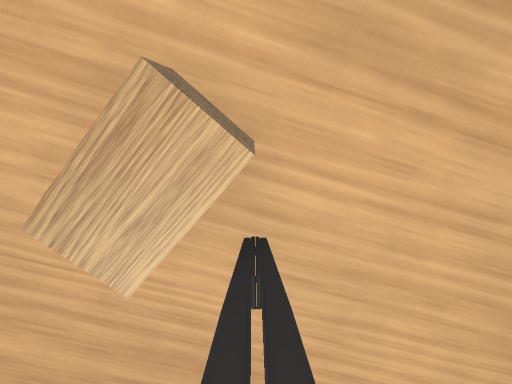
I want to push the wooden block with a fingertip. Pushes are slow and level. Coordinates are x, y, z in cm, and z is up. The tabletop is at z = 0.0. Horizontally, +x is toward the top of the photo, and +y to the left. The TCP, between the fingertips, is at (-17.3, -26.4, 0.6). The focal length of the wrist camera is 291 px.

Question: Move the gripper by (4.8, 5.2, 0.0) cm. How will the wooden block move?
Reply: It slides along with almost no turn.

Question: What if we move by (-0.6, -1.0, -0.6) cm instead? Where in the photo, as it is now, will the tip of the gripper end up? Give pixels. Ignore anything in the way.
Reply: (272, 254)

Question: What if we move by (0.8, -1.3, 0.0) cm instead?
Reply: (278, 237)

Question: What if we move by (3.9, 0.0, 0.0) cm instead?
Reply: (255, 184)
